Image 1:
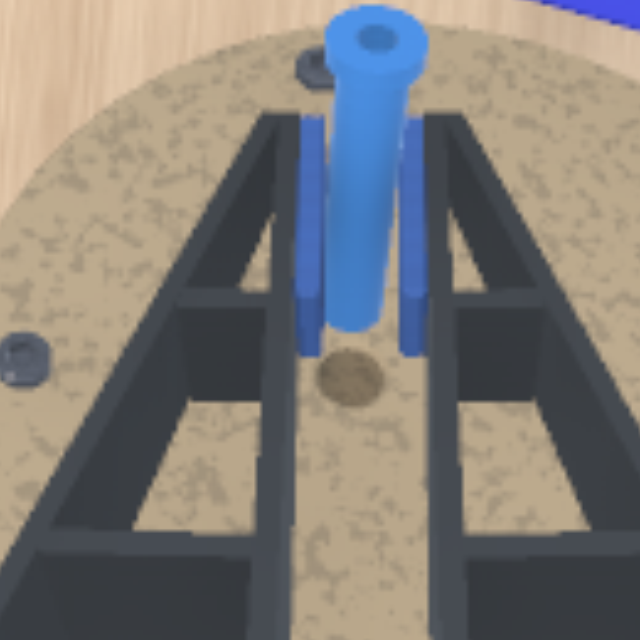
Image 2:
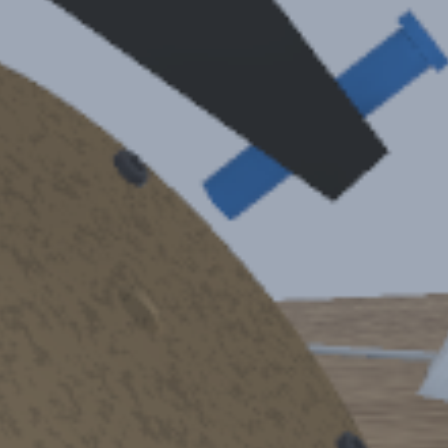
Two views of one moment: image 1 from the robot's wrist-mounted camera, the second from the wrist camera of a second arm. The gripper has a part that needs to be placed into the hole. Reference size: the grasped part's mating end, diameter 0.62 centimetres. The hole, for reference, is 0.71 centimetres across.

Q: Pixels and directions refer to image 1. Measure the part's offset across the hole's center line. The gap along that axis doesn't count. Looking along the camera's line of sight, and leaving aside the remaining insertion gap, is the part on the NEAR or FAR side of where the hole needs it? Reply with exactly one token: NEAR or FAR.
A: NEAR

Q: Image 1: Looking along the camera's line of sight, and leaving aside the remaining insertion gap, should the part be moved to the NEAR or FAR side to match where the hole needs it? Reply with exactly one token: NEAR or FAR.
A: FAR

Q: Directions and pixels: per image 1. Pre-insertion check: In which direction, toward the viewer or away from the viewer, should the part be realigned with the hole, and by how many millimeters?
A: Away from the viewer, 4 mm

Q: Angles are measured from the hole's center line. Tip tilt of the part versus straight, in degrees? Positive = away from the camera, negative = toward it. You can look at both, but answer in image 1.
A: -5°

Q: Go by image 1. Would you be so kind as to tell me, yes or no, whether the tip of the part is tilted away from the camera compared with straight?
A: No

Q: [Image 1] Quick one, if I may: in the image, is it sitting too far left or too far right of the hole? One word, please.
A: left

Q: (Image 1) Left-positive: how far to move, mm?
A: -2 mm

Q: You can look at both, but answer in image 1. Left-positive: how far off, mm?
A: 2 mm

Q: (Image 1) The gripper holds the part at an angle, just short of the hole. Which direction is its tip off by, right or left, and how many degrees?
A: Right, 6 degrees

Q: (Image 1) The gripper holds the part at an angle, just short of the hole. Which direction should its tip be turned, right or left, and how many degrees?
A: Left, 6 degrees

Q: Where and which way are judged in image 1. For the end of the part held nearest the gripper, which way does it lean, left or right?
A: left
